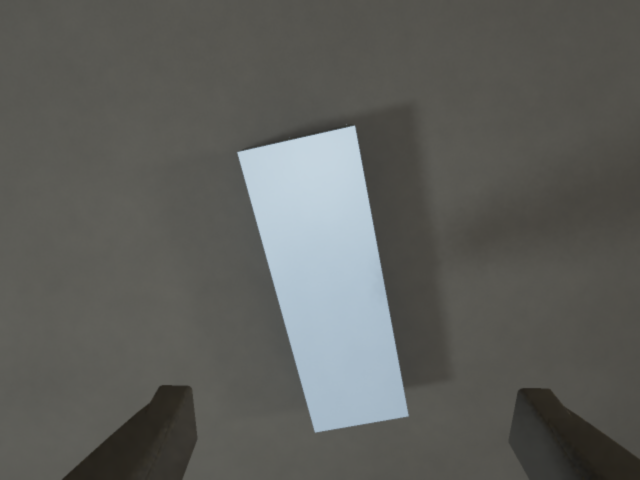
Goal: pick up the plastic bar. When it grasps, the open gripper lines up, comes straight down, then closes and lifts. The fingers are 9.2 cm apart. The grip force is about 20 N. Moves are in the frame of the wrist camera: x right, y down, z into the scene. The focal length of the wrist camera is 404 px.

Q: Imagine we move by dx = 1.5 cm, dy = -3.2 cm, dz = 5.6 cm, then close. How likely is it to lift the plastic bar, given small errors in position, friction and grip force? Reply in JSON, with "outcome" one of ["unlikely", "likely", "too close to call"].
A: {"outcome": "too close to call"}

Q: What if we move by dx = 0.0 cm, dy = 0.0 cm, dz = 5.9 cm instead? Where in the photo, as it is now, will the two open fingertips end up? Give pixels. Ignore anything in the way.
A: (237, 355) and (447, 357)

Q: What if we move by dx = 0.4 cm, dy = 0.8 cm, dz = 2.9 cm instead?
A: (231, 401) and (484, 403)
